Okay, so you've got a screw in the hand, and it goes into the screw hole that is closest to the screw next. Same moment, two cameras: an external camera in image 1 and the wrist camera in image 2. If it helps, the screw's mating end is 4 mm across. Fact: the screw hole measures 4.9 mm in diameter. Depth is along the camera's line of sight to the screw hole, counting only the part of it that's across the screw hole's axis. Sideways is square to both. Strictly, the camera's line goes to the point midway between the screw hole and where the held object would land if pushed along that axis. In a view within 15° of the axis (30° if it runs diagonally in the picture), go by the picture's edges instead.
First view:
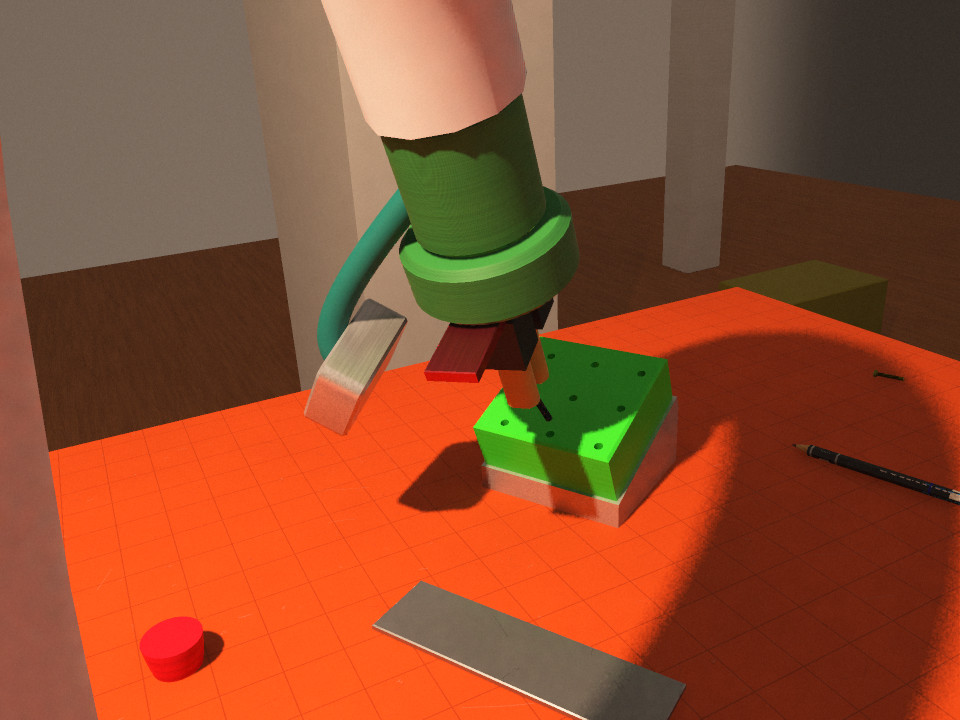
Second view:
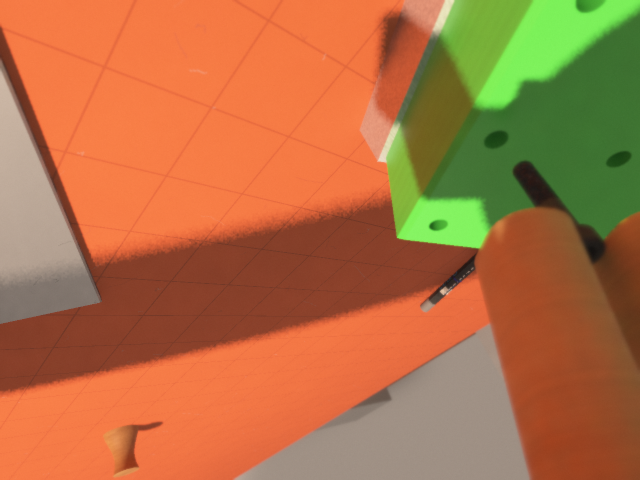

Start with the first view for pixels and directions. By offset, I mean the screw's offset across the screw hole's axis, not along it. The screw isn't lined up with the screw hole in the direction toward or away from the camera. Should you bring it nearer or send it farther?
Nearer
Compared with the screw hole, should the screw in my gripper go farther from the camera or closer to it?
It should go closer to the camera.
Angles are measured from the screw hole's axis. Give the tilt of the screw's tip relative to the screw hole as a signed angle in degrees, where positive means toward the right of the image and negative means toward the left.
+14°
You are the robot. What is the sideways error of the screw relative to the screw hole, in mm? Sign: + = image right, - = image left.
+1.7 mm
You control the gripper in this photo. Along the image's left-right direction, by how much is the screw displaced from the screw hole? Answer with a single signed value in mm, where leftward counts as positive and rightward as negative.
-1.7 mm
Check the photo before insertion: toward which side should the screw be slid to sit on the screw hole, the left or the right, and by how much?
The left, 1.7 mm
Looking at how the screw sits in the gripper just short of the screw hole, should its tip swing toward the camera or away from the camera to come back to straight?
Its tip should swing 7° away from the camera.
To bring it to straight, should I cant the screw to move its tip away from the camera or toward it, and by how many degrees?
Tip away from the camera, 7°
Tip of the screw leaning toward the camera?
Yes
